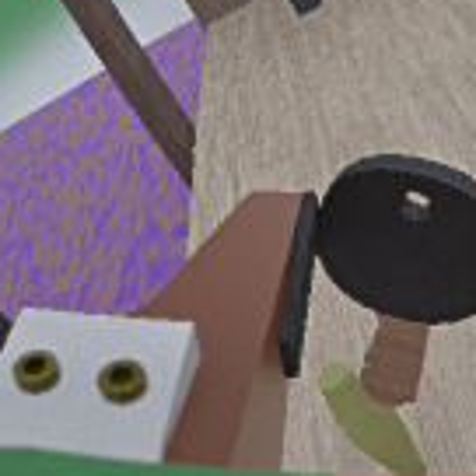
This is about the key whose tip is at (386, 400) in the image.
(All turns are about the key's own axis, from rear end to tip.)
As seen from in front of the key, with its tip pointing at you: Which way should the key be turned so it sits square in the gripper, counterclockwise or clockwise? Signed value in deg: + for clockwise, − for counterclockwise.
14

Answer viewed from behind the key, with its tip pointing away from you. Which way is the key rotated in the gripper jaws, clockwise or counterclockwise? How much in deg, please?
Clockwise, 14 deg

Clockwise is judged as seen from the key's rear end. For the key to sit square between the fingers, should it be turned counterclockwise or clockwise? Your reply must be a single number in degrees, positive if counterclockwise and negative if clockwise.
14
